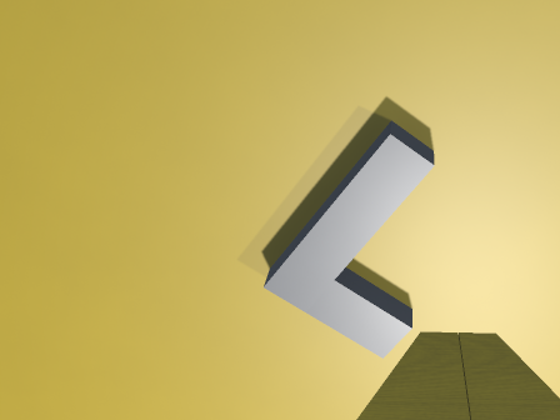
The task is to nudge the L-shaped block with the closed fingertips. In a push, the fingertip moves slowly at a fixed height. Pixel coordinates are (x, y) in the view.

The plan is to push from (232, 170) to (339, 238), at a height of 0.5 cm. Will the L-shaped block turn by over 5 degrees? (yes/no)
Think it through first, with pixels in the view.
In the view, it goes mostly right.
The center of mass is at (351, 250). Projected to the push's height, it's at (352, 246).
The push's line passes through the center of mass.
Pushing right, through the center of mass, slides it with almost no turn.
Answer: no
